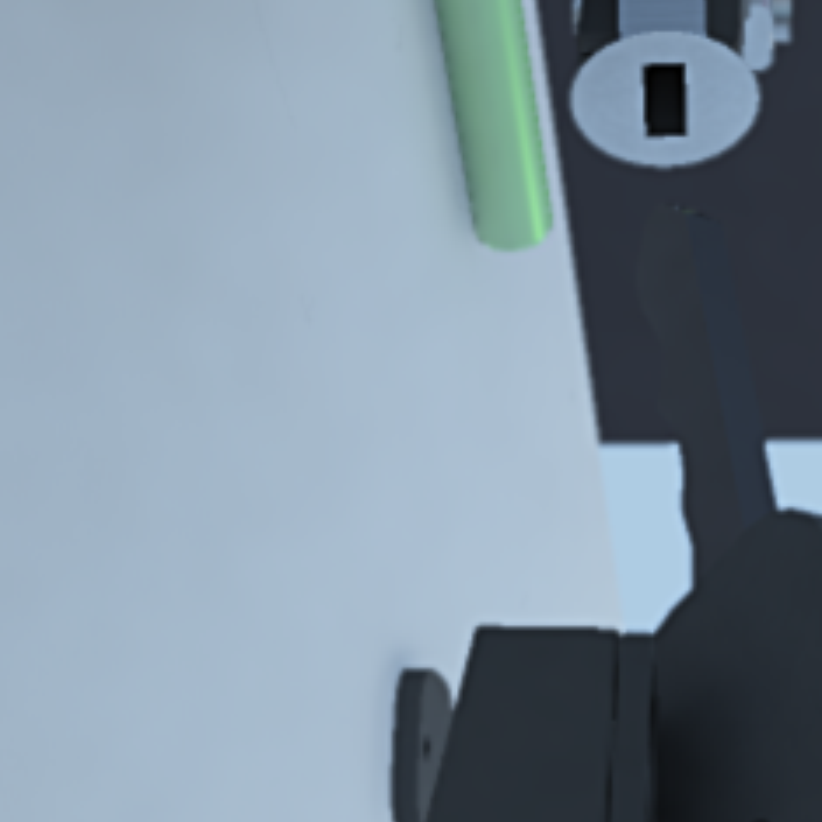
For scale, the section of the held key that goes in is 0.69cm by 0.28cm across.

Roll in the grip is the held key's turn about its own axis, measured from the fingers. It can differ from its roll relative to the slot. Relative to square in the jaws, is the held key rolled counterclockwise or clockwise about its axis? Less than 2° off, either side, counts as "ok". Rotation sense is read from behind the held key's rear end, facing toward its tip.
Clockwise
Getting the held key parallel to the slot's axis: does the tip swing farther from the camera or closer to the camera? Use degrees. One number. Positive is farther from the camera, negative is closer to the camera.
-0.2
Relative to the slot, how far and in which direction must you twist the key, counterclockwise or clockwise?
Twist it 31.4° counterclockwise.
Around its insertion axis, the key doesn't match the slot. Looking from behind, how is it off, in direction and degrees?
Clockwise by 31.4°
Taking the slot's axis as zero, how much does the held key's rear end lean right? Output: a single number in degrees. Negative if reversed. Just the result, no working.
6.2
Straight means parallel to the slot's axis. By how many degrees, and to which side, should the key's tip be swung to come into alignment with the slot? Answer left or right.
6.2 degrees, right
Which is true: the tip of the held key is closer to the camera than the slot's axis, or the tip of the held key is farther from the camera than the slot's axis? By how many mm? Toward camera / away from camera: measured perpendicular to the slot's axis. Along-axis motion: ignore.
1.4 mm farther
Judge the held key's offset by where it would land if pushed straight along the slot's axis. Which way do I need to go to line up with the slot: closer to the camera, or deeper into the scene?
Closer to the camera.
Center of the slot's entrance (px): x=665, y=100
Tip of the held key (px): x=670, y=216
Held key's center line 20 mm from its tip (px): x=714, y=456
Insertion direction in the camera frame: [-0.04, -0.79, 0.61]
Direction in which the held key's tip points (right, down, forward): [-0.15, -0.78, 0.61]
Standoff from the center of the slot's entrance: 9.6 mm
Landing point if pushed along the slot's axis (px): x=667, y=114
